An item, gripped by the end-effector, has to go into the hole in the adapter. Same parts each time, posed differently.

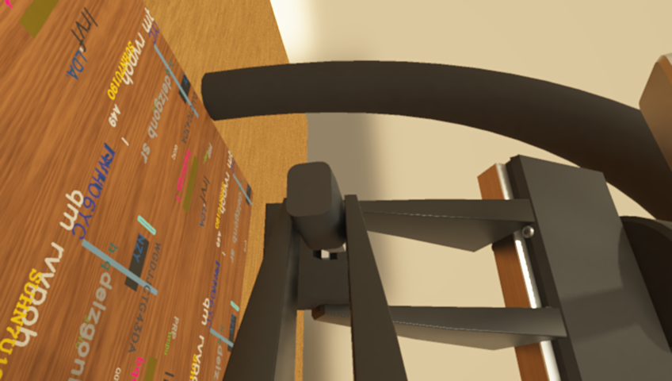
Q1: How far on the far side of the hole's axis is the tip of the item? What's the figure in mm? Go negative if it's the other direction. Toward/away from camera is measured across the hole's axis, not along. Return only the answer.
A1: -2.2
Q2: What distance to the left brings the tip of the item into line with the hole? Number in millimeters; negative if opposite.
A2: 2.9
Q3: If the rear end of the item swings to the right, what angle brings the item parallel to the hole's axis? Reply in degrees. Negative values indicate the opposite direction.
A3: 7
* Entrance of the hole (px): x=324, y=247
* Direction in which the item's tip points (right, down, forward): [0.16, 0.46, 0.87]

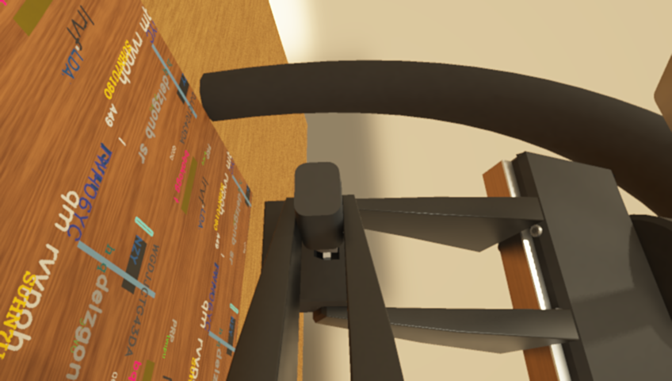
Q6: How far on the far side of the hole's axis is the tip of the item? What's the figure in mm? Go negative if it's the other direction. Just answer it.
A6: 0.1
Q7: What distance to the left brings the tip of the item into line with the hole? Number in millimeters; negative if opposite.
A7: -0.1
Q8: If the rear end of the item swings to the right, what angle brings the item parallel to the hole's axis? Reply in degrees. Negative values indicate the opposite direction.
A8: 0
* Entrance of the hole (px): x=326, y=246
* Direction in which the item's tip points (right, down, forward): [0.03, 0.46, 0.88]

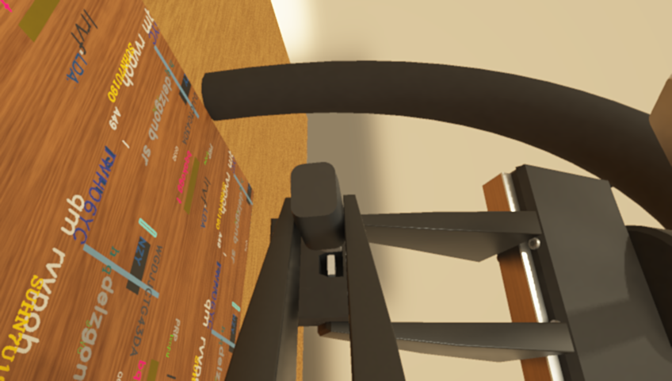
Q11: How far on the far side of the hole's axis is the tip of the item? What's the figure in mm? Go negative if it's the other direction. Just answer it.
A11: 3.8
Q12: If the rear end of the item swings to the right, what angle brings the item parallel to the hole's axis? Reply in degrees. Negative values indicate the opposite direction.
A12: 3
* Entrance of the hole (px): x=330, y=264
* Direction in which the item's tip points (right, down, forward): [0.09, 0.45, 0.89]

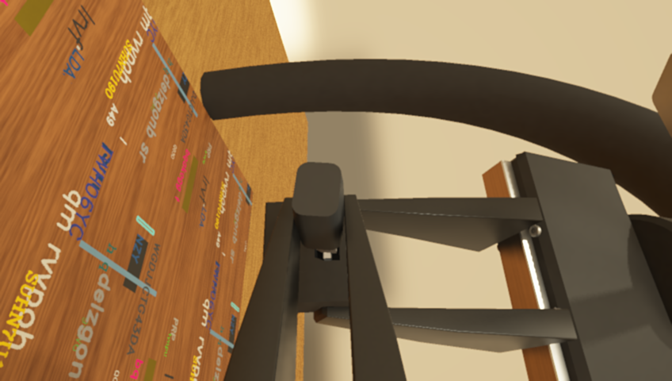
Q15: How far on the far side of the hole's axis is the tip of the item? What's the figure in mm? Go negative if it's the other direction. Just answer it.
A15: 0.0
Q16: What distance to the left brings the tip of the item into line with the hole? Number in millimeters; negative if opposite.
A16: 0.0
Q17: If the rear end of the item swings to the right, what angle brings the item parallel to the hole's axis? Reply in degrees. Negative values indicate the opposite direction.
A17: 0
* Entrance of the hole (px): x=326, y=247
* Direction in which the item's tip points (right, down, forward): [0.04, 0.46, 0.89]

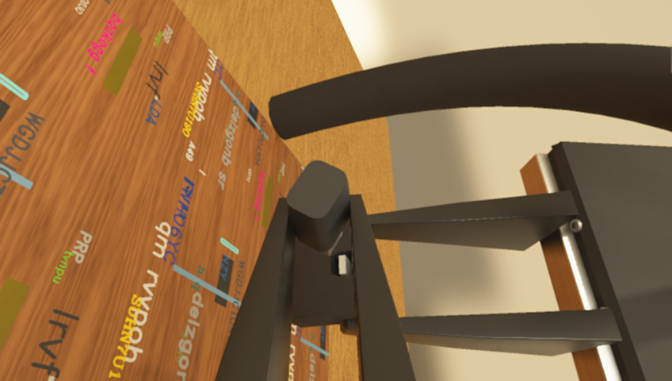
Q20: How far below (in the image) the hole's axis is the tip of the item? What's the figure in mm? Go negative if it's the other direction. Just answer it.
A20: -1.7
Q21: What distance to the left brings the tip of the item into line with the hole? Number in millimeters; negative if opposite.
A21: 0.0
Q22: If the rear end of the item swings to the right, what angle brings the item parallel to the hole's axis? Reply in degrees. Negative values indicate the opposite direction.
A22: -14
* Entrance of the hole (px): x=341, y=263
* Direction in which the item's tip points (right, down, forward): [0.03, 0.46, 0.89]

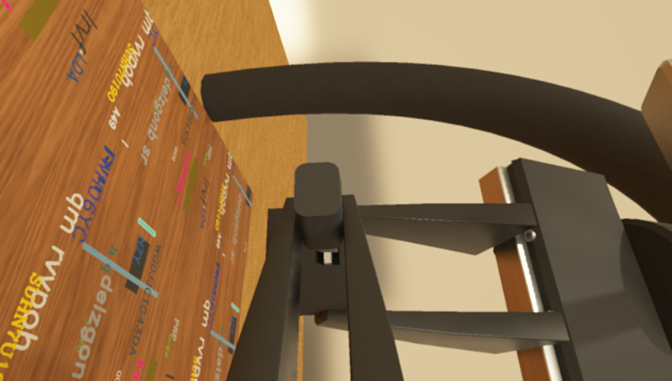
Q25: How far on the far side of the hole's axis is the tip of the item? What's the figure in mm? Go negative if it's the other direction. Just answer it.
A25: 0.0
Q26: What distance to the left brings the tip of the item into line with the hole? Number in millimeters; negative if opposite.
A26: 0.0
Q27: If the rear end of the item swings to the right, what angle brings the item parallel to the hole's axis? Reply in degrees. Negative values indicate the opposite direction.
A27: 0
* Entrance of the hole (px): x=327, y=252
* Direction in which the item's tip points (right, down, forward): [0.03, 0.46, 0.89]

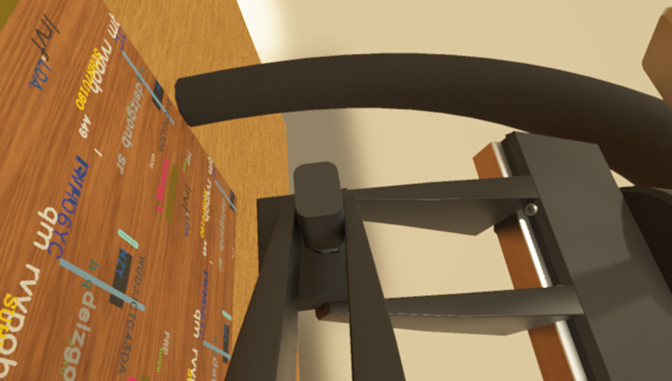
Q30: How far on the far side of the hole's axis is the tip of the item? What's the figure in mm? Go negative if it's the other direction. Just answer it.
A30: 0.0
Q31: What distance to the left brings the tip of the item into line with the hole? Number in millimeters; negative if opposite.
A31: 0.1
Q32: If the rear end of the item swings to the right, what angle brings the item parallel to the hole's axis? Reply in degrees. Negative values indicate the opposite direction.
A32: 0
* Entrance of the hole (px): x=324, y=240
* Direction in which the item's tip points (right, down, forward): [0.03, 0.46, 0.89]

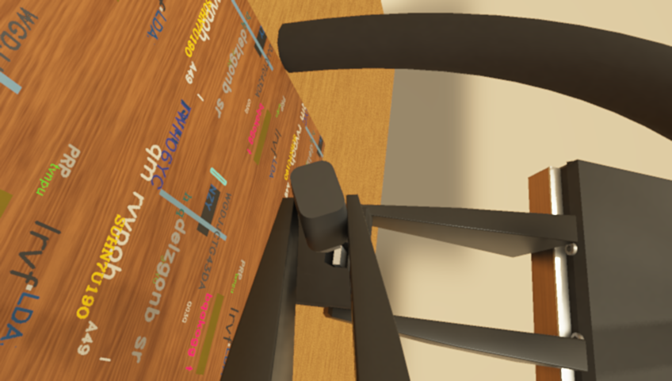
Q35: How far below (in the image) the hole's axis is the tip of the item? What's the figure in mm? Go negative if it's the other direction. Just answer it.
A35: -1.2
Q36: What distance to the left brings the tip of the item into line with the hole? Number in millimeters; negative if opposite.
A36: -0.7
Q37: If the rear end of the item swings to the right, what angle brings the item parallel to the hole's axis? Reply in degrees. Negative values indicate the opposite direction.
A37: -8
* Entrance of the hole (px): x=336, y=254
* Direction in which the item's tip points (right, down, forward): [0.03, 0.46, 0.89]
